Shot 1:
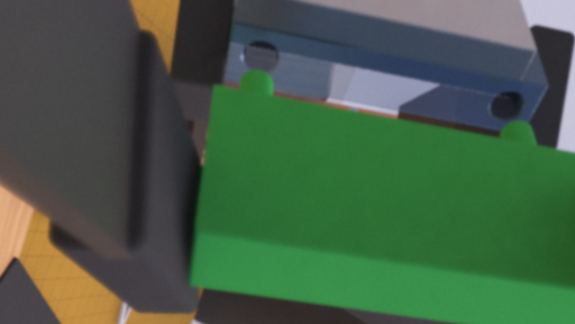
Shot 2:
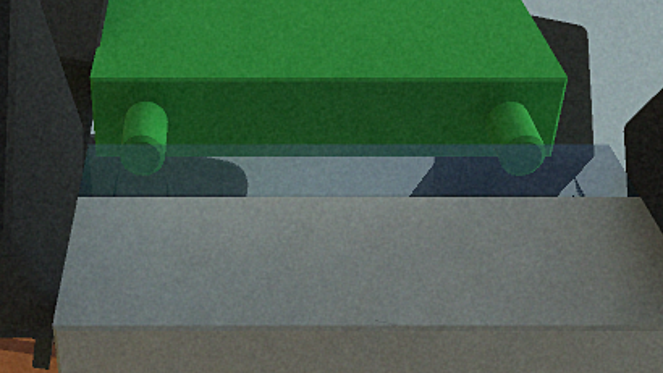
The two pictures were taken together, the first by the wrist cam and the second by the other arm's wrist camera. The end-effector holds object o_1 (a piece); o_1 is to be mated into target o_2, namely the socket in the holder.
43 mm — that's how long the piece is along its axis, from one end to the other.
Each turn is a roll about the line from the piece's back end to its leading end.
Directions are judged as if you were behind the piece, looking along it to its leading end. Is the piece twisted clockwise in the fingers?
yes

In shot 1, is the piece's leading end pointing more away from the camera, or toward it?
away

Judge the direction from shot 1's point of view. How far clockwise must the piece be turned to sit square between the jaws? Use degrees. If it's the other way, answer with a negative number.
-11.6

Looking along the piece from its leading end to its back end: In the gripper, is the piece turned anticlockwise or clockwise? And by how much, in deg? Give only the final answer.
11.6° anticlockwise

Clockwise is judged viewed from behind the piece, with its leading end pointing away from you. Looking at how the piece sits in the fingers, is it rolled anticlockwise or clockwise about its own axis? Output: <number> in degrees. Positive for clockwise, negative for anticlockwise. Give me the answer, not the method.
11.6
